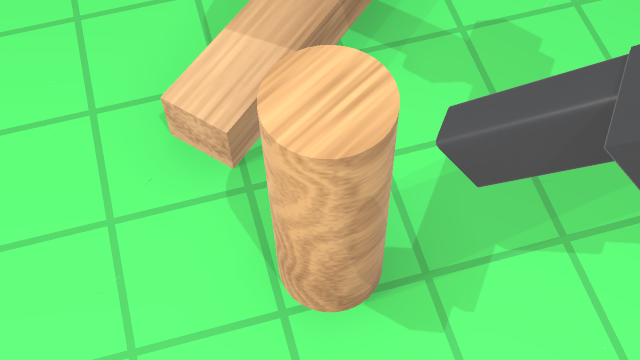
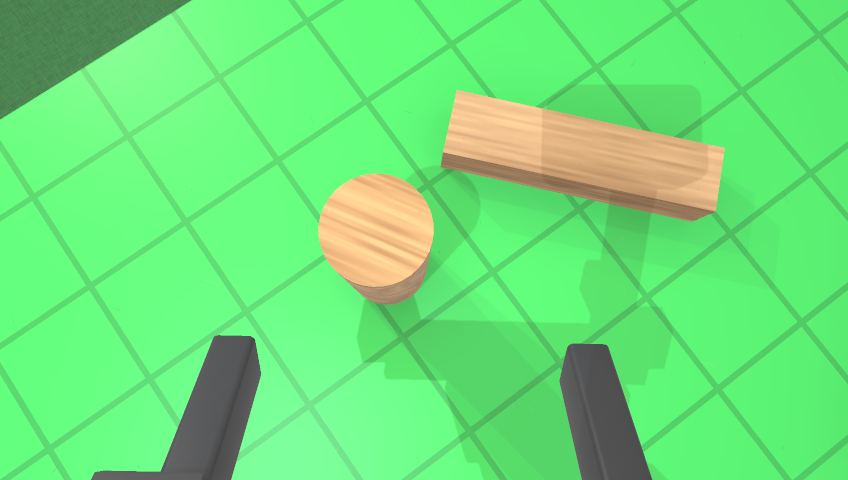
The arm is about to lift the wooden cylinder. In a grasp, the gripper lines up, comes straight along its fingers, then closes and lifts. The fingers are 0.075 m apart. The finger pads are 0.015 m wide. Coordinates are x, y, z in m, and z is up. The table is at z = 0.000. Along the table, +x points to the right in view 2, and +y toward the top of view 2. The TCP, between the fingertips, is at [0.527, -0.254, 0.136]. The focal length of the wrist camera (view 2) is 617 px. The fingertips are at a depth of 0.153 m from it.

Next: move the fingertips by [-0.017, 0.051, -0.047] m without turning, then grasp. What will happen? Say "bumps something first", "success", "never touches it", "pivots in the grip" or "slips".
success
